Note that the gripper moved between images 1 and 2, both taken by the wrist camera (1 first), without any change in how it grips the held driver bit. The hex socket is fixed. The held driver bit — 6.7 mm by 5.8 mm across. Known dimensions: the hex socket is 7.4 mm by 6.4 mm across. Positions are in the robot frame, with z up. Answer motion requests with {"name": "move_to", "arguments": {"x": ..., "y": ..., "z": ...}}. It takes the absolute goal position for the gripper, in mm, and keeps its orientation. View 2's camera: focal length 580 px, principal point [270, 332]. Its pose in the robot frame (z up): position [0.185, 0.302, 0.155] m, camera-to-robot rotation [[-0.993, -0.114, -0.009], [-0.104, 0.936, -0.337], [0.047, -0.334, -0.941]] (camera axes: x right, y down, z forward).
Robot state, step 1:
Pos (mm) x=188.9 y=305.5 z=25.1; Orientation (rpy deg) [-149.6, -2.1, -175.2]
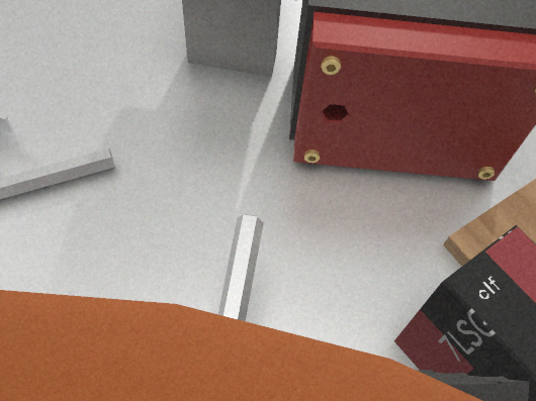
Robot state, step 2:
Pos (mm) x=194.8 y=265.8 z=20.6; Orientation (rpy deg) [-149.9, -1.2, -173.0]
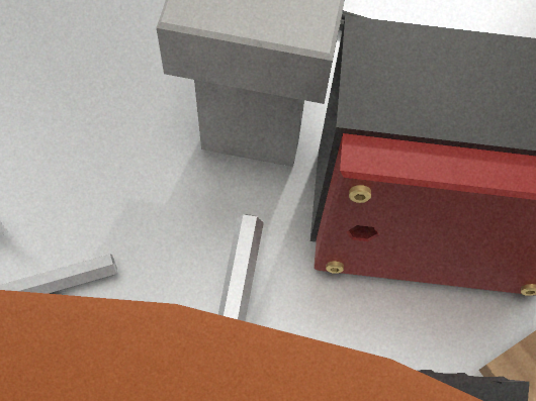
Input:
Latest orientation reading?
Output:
[-149.9, -1.2, -173.0]
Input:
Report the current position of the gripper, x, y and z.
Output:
x=194.8 y=265.8 z=20.6
